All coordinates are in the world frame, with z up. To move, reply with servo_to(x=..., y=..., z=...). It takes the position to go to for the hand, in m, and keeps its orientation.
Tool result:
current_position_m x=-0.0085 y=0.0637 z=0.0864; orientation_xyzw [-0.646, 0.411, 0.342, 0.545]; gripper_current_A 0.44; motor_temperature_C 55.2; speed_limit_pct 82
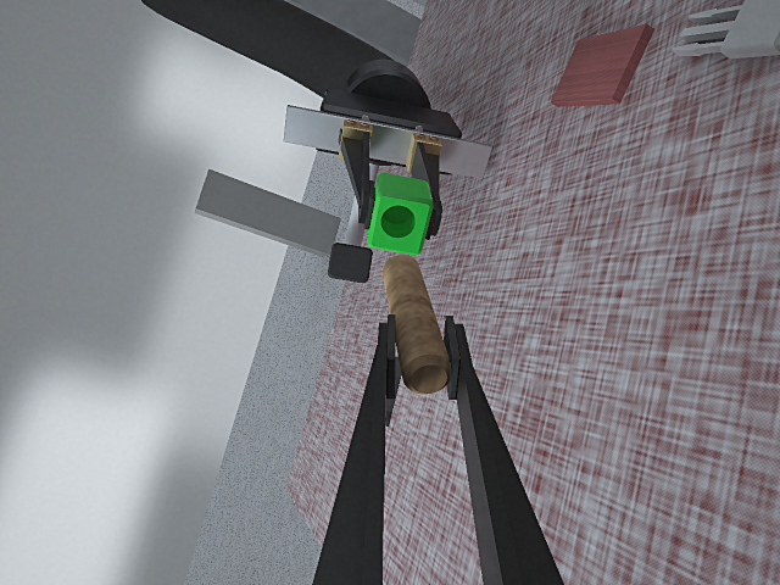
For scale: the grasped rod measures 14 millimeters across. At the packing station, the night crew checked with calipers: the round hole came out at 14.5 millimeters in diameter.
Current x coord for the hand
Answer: -0.0085
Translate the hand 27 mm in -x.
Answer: servo_to(x=-0.0355, y=0.0637, z=0.0864)
